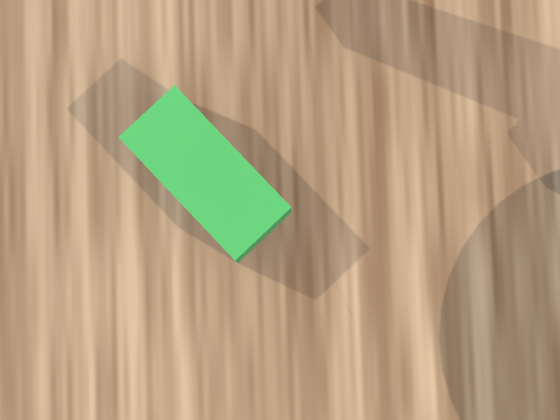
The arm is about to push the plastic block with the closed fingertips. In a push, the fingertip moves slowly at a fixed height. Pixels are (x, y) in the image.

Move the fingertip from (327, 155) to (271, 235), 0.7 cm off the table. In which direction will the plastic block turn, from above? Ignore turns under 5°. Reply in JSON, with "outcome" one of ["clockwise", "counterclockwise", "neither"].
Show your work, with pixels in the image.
In the image, it goes mostly down.
The center of mass is at (207, 176).
The push's line passes right of the center of mass.
Pushing down, right of the center of mass, turns it clockwise.
Answer: {"outcome": "clockwise"}
